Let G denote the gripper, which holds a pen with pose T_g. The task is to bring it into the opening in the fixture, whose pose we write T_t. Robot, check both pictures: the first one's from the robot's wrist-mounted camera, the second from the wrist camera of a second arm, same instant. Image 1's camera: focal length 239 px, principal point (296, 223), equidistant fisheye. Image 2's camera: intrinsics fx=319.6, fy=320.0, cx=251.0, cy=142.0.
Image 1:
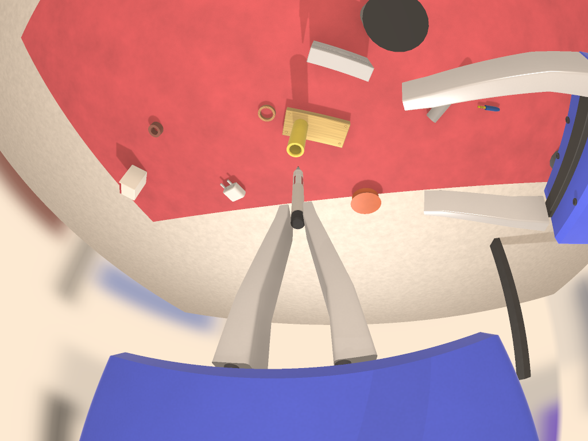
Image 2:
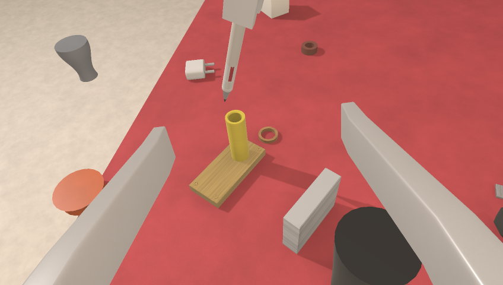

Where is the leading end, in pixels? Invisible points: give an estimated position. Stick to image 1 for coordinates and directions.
(298, 166)
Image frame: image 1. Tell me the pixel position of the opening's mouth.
(295, 150)
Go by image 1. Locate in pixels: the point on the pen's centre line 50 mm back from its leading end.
(298, 184)
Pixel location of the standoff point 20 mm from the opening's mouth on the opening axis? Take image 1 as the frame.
(293, 160)
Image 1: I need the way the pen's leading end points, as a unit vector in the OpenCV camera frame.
[0.01, -0.55, 0.83]
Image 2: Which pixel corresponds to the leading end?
(224, 101)
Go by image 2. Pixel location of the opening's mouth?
(235, 116)
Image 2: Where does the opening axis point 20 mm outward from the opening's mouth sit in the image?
(232, 102)
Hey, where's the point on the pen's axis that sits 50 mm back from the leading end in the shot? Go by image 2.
(230, 67)
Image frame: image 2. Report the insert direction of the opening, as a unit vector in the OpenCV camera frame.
[0.06, 0.66, 0.75]
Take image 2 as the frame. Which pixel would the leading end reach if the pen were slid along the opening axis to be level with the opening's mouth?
(227, 119)
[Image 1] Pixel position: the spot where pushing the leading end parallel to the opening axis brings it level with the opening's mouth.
(300, 154)
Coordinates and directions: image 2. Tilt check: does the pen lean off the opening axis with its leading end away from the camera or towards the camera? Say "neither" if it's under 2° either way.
away
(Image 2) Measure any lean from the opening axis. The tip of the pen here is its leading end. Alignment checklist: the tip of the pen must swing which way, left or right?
right
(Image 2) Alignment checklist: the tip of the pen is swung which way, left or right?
left
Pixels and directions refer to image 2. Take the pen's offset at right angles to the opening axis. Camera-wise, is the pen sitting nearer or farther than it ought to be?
nearer
